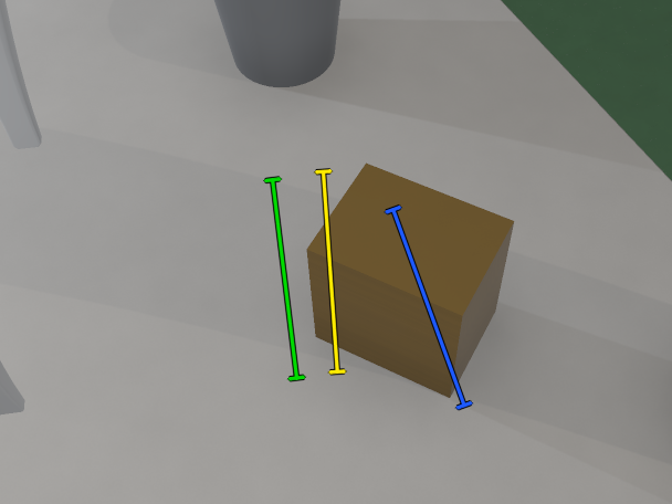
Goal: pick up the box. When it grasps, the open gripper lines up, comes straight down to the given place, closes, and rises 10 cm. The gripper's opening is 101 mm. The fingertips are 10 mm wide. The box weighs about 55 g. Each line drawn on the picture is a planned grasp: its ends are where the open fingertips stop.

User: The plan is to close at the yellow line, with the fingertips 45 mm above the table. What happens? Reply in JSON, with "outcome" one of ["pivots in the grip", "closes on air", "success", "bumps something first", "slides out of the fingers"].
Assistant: {"outcome": "slides out of the fingers"}
